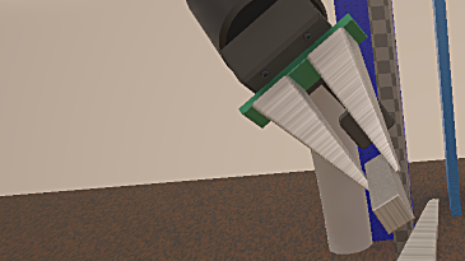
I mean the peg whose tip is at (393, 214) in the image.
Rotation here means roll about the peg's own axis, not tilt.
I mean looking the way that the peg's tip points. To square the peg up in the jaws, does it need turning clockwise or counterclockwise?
clockwise
